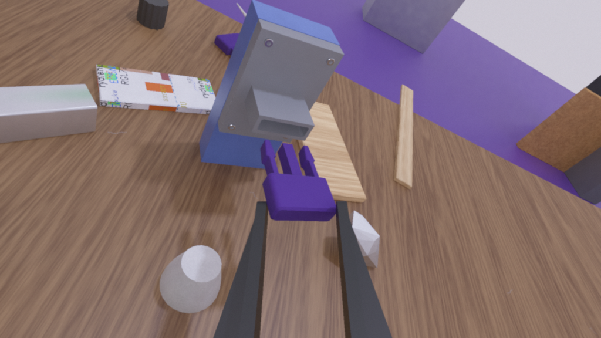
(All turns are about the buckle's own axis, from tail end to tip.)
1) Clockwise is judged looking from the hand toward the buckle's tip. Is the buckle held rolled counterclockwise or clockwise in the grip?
Clockwise

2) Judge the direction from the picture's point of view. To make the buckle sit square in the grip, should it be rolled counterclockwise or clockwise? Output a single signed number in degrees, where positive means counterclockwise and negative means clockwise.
26.8

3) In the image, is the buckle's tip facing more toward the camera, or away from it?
Away

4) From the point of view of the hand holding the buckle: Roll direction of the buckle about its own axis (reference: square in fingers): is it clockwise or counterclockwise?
Clockwise
